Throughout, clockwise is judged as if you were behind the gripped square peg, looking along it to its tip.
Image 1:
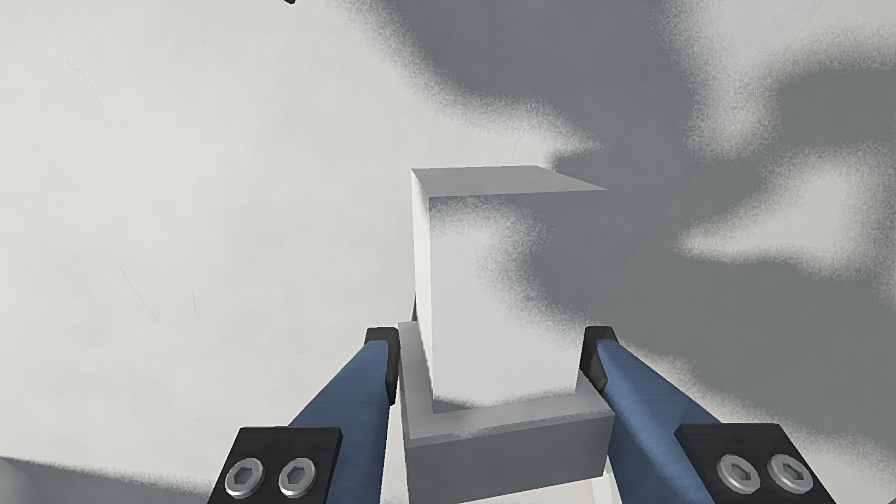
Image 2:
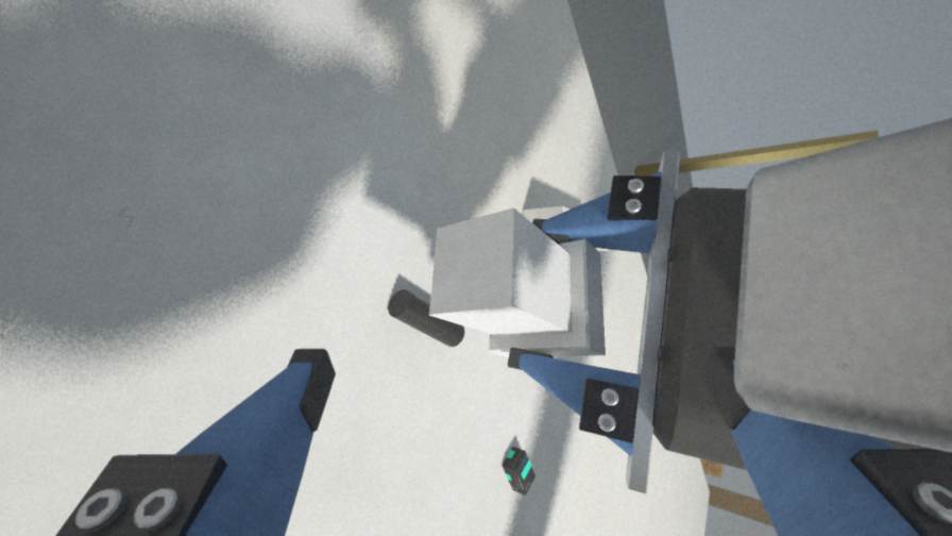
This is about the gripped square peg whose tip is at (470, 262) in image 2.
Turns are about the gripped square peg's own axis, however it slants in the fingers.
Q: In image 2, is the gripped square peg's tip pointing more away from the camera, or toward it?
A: Toward
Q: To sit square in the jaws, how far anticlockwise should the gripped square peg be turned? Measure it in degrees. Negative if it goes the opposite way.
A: +10.2
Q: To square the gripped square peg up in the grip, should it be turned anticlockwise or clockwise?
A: Anticlockwise
